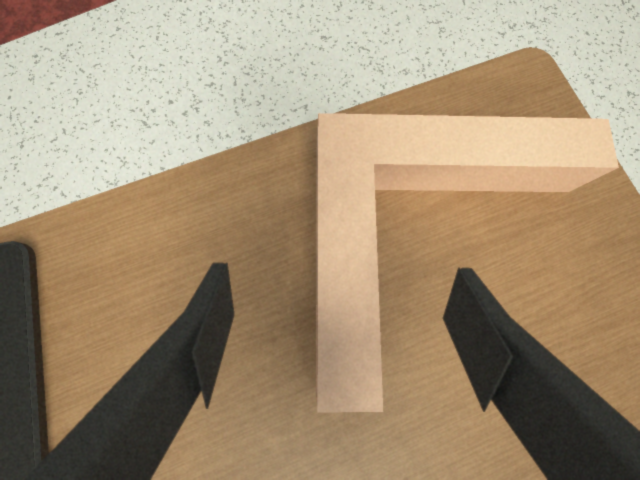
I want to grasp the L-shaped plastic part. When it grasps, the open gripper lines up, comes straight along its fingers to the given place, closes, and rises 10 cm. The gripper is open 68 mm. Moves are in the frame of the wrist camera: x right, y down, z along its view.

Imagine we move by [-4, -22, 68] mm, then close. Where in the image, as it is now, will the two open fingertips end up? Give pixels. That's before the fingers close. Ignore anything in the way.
[259, 227] and [392, 230]

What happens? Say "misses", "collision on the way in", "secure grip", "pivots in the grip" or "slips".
secure grip

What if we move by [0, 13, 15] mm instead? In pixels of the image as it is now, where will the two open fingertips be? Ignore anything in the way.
[242, 321] and [433, 324]

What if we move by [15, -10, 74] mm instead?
[295, 249] and [424, 252]
